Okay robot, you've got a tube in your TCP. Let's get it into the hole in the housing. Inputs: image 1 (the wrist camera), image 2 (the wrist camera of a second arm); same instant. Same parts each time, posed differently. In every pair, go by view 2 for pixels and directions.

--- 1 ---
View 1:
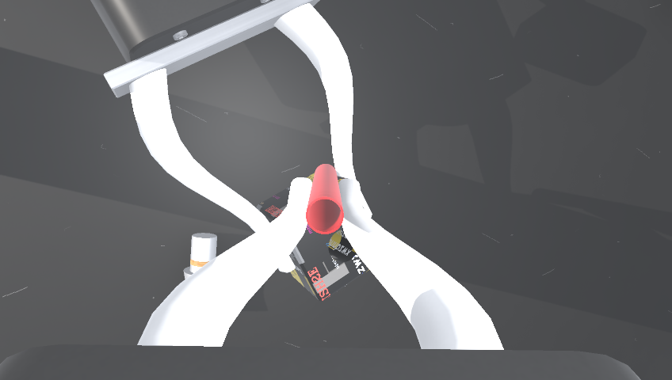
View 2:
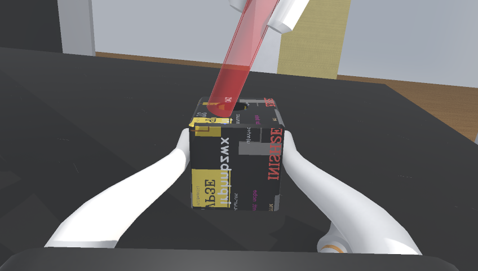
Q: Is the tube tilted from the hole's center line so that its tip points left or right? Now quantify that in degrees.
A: left, 20 deg

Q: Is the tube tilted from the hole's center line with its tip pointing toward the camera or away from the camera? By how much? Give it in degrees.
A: away, 10 deg
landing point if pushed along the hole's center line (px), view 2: (218, 132)

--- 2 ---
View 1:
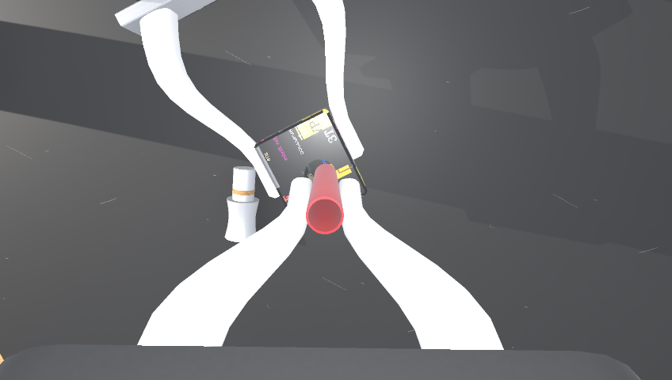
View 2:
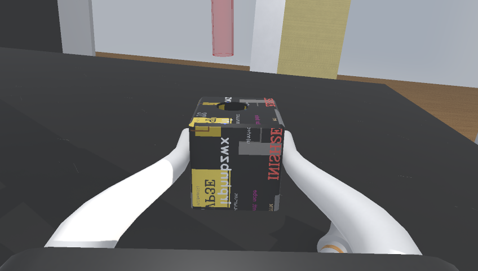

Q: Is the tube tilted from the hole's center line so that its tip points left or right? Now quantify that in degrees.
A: right, 1 deg

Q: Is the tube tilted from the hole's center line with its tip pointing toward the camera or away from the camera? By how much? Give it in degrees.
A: away, 2 deg
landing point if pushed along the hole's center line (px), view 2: (222, 107)

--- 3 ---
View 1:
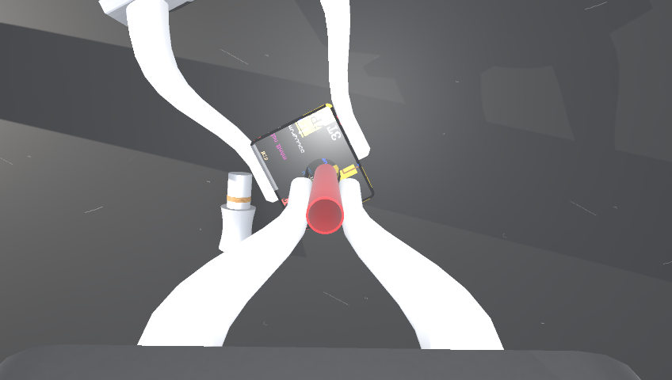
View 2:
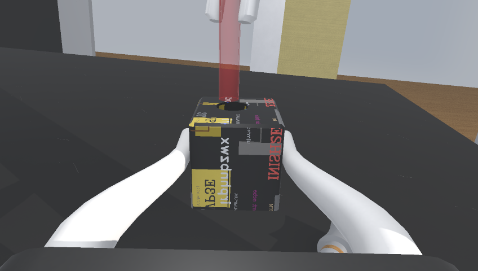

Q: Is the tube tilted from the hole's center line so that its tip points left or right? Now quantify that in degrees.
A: 0 deg

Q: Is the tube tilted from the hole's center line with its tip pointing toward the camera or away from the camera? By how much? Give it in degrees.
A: 0 deg
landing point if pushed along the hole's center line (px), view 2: (228, 106)
